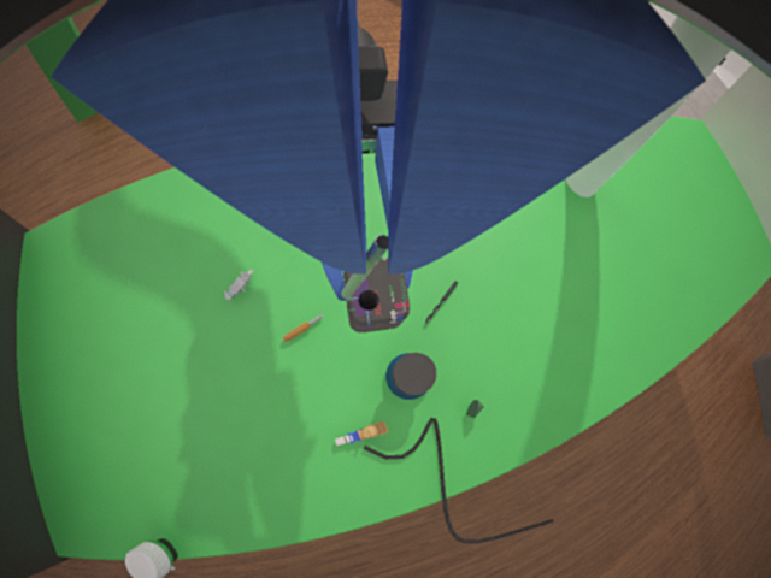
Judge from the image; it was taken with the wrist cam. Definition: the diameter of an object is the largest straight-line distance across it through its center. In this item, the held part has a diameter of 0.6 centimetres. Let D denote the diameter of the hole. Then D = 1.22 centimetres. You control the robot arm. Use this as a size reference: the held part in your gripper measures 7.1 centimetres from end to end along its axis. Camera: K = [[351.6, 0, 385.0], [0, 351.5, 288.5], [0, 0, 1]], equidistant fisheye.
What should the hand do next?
Tilt the held part's back end 11° to the left, pivoting on its tip. Move the held part 12.3 mm to the right. Then slide it straight in.
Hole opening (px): (368, 300)
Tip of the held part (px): (346, 293)
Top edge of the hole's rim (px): (368, 289)
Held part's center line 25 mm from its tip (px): (356, 280)
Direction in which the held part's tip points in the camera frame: [-0.28, 0.28, 0.92]
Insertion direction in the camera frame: [-0.10, 0.26, 0.96]
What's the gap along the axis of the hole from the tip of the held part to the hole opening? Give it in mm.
Unclear from nearly end-on: roughly 0 to 14 mm. A look from the side would help.
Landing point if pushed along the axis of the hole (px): (347, 297)
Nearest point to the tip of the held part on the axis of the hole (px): (369, 297)
